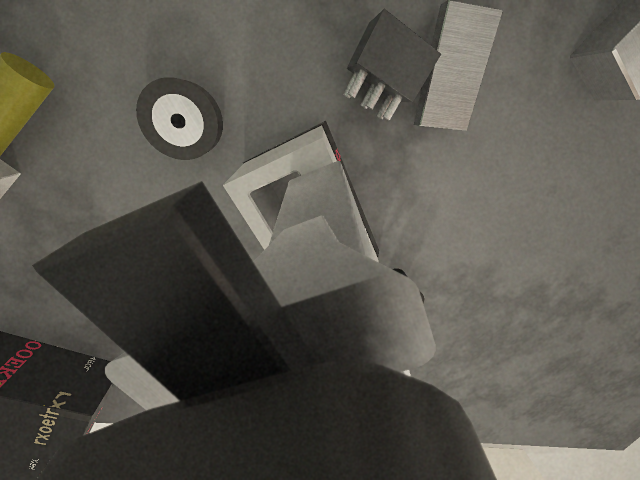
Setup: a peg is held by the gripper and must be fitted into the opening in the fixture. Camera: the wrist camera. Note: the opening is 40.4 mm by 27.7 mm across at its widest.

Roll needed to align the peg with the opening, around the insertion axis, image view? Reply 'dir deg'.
ccw 2
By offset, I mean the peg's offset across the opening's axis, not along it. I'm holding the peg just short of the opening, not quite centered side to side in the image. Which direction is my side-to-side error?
Rightward.
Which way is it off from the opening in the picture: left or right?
Right
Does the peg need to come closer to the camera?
No.
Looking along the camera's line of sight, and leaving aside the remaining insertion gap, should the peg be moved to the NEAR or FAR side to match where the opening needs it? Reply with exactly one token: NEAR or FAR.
FAR
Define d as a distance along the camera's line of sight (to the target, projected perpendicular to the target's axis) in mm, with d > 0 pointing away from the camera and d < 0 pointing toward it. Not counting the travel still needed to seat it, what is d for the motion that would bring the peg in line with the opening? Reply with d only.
8.3
